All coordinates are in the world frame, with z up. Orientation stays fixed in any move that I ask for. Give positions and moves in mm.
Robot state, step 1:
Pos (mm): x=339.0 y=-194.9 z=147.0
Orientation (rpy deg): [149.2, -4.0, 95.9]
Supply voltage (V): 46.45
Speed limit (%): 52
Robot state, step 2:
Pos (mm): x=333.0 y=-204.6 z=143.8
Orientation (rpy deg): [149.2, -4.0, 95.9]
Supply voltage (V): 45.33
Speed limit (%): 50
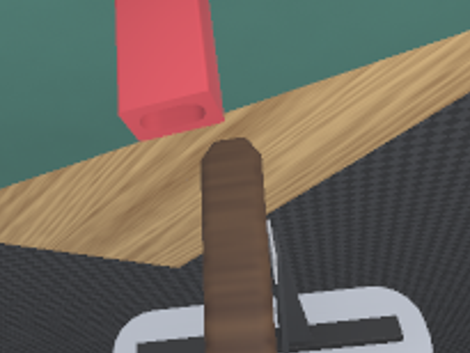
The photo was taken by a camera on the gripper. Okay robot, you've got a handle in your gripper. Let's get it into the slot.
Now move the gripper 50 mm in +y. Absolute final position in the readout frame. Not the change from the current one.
x=333.0 y=-154.6 z=143.8
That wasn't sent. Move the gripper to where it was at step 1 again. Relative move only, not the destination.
x=6.0 y=9.7 z=3.2
